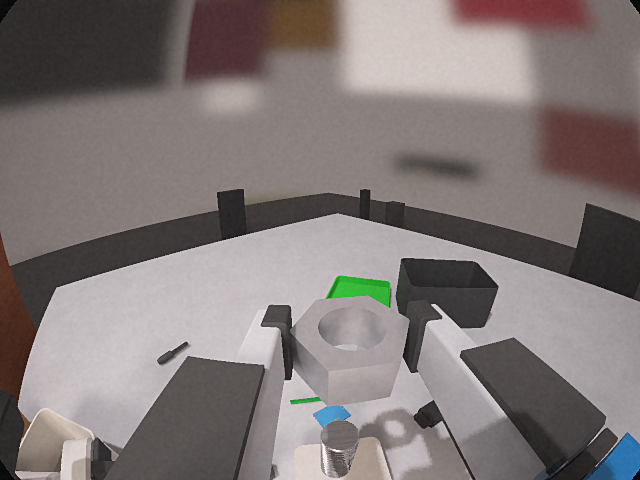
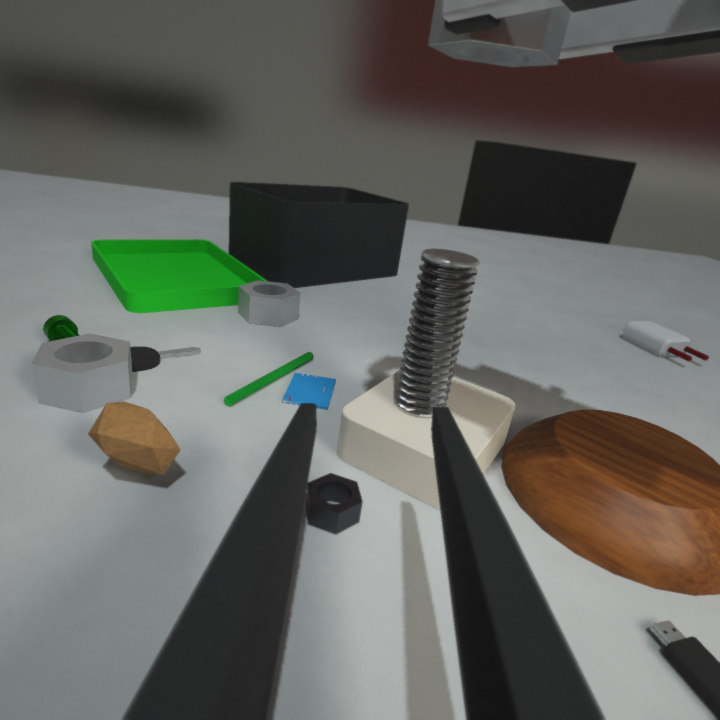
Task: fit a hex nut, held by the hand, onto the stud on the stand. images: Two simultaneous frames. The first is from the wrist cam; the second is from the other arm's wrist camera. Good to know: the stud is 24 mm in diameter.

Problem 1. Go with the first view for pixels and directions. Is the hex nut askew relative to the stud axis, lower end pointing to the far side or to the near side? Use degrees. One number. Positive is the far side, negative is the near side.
0

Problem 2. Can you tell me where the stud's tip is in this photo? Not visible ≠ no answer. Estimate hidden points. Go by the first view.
[340, 434]

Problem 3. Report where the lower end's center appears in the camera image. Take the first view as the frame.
[348, 364]

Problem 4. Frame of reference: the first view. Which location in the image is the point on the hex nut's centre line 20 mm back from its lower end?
[352, 327]

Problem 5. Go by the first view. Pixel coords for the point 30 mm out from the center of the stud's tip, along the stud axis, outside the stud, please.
[343, 411]

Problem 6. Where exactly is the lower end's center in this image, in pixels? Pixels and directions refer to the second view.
[492, 55]

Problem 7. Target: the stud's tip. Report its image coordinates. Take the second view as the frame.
[450, 255]

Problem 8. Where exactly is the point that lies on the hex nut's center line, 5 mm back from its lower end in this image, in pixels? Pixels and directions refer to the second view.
[496, 38]

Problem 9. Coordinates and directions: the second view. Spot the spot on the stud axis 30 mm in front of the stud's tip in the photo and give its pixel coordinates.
[467, 175]

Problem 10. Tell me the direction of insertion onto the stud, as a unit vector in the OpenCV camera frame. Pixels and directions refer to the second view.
[-0.13, 0.90, 0.42]

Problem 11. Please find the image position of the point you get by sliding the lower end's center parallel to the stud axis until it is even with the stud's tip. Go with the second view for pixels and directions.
[450, 255]

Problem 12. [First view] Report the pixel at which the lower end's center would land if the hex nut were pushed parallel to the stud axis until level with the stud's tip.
[340, 434]
